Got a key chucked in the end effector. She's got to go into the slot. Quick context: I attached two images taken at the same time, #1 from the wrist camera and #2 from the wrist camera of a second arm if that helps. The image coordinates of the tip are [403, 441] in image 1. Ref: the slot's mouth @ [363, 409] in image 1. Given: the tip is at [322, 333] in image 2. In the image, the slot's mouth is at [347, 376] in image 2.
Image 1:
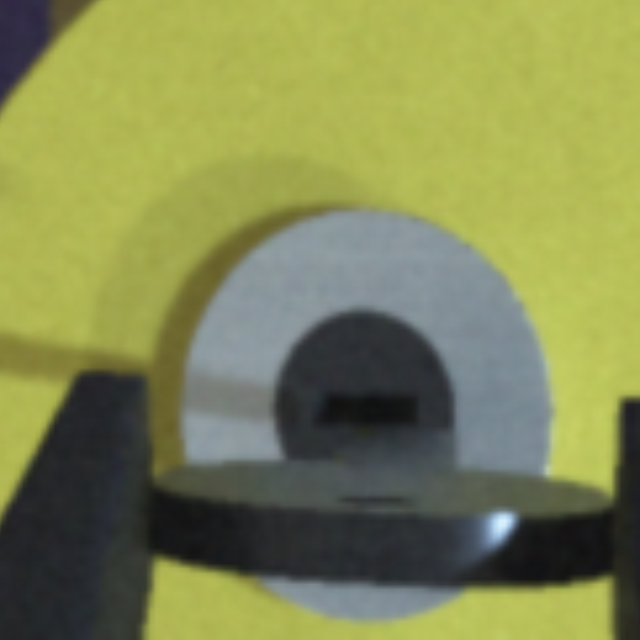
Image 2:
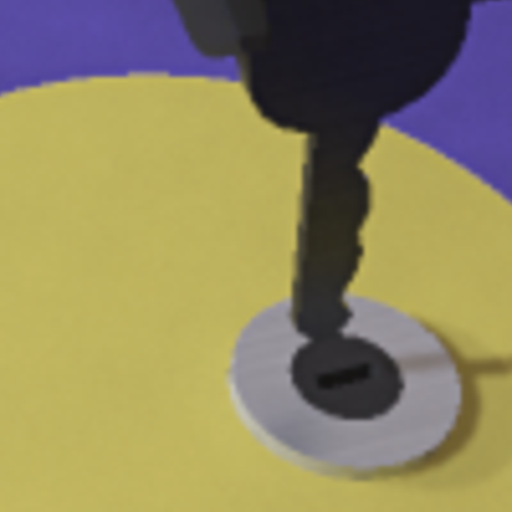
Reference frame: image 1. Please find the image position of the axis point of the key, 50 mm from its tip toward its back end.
[378, 529]
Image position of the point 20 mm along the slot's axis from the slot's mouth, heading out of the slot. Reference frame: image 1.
[313, 435]
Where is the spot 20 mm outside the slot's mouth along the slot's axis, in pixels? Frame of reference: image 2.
[381, 256]
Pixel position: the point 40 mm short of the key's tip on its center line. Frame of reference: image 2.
[351, 71]
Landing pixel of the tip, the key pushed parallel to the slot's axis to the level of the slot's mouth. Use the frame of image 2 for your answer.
[311, 374]
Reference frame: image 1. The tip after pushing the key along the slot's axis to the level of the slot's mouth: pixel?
[418, 432]
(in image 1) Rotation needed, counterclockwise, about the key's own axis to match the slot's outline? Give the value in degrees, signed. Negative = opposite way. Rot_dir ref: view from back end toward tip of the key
2
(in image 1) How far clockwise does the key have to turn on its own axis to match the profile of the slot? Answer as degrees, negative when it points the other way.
-2
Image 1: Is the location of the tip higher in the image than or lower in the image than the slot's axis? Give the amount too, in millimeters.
Lower, 1 mm
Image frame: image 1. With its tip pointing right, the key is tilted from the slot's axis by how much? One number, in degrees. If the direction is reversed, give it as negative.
-7
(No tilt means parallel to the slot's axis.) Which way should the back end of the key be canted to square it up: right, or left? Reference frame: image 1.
It should be canted left.
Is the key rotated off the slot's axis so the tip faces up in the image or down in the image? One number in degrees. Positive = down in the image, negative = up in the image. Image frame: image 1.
1
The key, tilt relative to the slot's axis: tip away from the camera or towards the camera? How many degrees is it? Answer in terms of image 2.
Away, 5 degrees
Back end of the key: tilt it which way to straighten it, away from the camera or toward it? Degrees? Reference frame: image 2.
Away from the camera, 5°
